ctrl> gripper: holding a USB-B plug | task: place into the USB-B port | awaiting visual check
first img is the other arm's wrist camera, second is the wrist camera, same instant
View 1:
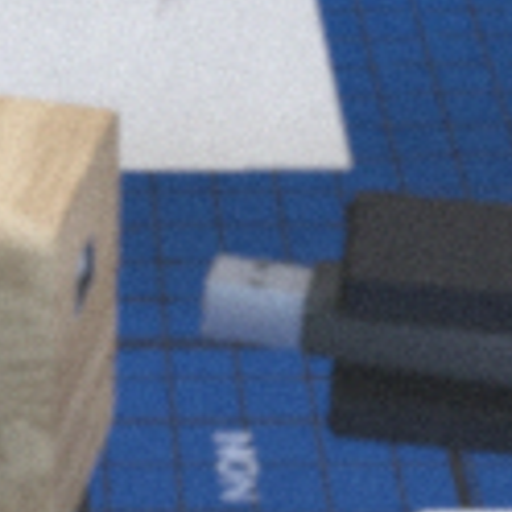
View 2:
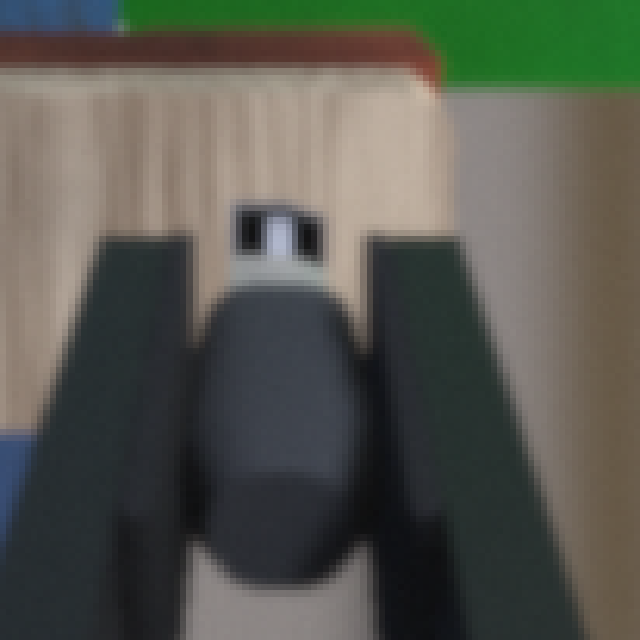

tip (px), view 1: (210, 292)
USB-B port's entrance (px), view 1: (84, 272)
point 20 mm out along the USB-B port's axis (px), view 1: (244, 297)
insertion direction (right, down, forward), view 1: [-0.93, -0.16, 0.33]
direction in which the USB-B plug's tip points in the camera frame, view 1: [-0.93, -0.16, 0.33]
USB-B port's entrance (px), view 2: (279, 253)
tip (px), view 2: (278, 302)
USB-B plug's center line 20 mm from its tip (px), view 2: (279, 386)
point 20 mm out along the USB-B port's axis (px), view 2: (279, 317)
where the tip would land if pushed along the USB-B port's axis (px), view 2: (278, 252)
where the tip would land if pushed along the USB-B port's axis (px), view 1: (84, 273)
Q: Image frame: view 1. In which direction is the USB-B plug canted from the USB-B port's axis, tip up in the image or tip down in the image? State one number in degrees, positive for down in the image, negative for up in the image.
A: 0
